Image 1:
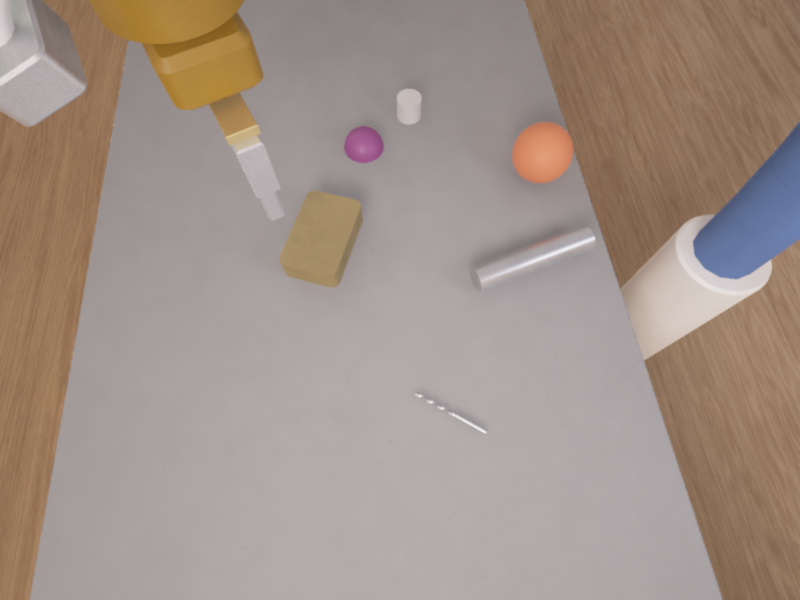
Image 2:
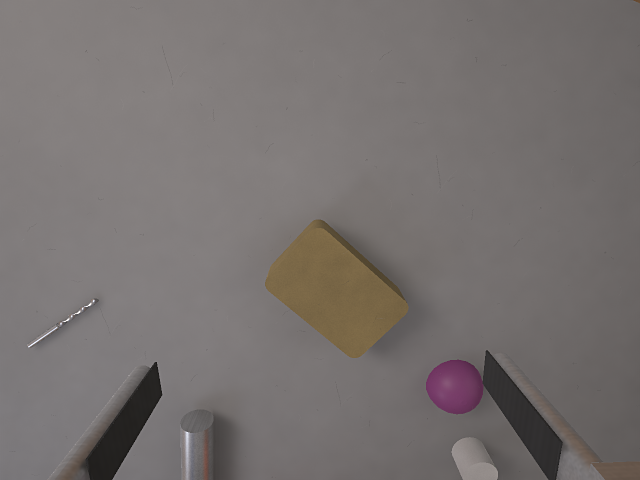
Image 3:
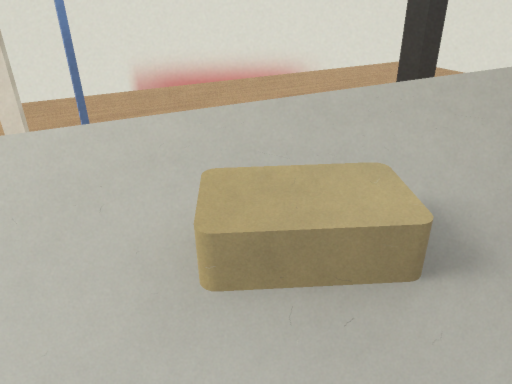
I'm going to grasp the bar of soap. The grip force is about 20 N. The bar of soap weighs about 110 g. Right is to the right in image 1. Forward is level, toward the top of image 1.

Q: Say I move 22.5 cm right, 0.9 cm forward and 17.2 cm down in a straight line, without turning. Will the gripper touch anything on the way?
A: Yes
